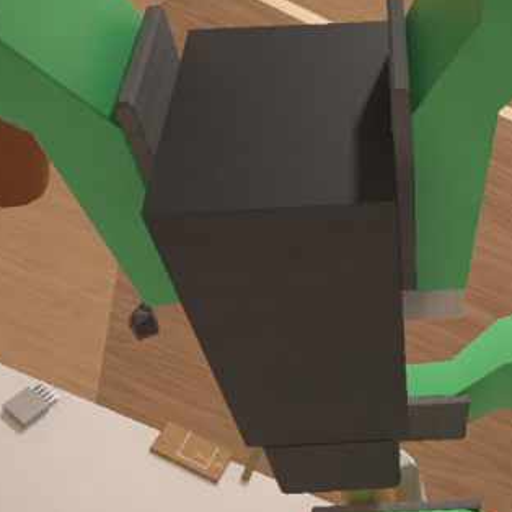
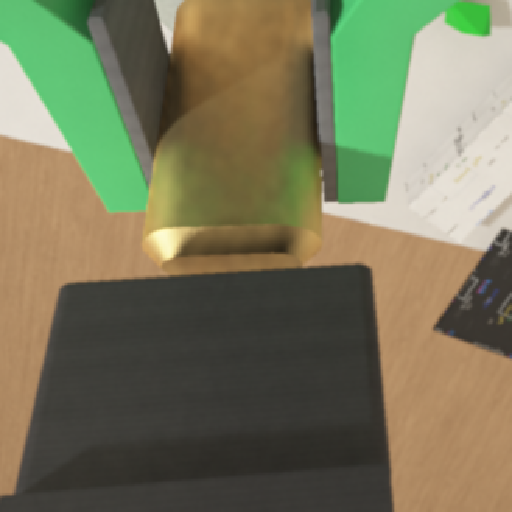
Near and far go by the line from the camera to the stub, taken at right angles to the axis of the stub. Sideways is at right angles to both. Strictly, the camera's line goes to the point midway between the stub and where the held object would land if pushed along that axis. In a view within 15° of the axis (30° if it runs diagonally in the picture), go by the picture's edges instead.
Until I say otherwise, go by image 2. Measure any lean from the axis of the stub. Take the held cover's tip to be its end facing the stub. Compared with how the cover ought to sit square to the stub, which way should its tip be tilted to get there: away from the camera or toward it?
Toward it
